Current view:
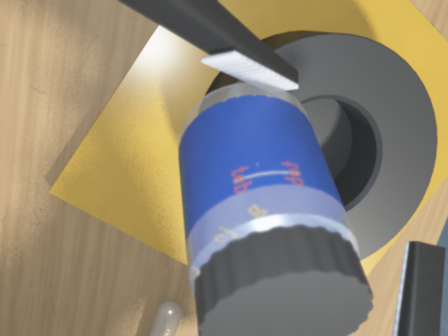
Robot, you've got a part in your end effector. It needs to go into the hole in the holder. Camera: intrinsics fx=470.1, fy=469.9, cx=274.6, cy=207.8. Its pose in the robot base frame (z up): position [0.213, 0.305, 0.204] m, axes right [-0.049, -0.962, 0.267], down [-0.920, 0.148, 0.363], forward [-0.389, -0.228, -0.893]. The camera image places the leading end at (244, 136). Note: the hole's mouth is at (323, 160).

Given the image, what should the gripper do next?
Swing the part's tail end 3° to the right and 25° toward the top of the picture, pivoting on its leading end. Shift the part 35 mm to the right and 16 mm toward the bottom of the picture. Then push it straight in.

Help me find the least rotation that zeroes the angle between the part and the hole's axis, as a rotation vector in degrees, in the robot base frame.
[4, 25, 0]

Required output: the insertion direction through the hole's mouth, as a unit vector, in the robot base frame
[0.00, 0.00, -1.00]

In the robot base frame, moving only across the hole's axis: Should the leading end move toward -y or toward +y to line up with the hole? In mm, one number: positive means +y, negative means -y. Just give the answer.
-34

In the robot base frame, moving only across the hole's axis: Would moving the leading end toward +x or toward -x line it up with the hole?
-x

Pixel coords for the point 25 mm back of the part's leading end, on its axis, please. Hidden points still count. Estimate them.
(257, 192)

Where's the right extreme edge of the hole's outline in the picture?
(378, 156)

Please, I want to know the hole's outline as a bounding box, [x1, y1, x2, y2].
[264, 99, 378, 216]

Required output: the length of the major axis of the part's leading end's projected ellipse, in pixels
120 px

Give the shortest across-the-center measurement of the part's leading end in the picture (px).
94 px

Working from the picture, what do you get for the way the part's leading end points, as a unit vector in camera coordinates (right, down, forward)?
[-0.19, -0.73, 0.66]

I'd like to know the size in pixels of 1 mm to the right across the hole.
2.4

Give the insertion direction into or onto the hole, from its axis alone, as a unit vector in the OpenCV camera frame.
[-0.27, -0.36, 0.89]

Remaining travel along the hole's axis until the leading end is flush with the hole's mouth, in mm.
20 mm

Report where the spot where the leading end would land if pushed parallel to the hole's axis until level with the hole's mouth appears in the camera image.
(232, 123)

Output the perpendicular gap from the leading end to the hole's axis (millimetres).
39 mm
